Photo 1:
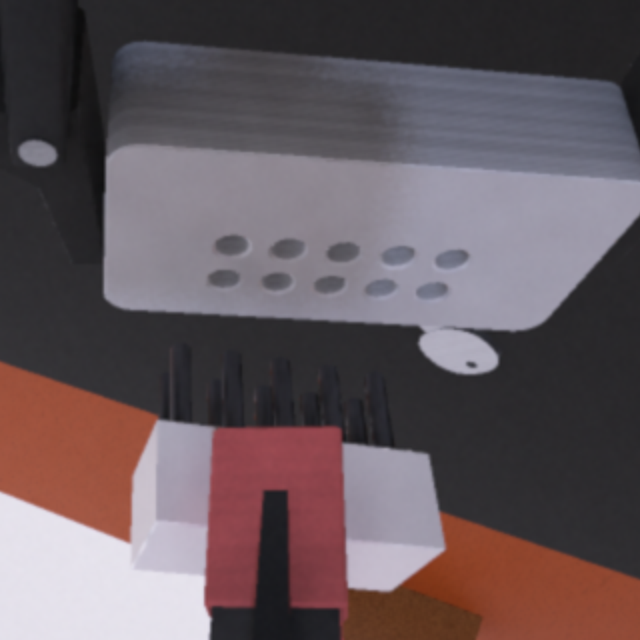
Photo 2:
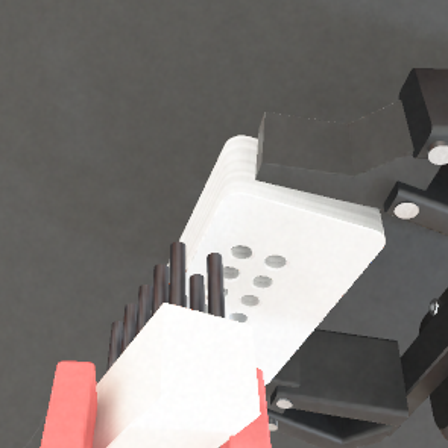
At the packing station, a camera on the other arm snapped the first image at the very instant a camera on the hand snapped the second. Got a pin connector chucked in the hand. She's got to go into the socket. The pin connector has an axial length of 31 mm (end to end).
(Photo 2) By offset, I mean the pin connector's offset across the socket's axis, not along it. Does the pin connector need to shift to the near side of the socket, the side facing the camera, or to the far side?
far
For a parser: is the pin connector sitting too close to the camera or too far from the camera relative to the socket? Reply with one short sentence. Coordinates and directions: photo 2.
It is too close to the camera.
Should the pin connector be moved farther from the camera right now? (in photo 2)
Yes
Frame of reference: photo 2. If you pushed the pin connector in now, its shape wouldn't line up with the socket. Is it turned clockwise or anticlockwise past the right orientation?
It's turned clockwise past it.
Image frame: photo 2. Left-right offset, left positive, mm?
15.8 mm
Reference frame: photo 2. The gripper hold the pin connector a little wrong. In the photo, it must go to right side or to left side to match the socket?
Right side
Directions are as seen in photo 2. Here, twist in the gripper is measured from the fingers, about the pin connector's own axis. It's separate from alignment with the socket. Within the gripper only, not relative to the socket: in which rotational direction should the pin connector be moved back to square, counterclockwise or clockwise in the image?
Counterclockwise
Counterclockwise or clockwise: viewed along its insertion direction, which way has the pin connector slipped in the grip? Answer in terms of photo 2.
It has slipped clockwise in the grip.
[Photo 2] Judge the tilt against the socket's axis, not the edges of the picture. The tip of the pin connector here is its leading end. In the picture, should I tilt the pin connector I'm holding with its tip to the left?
No
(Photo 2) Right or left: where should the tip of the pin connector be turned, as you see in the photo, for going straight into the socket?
right
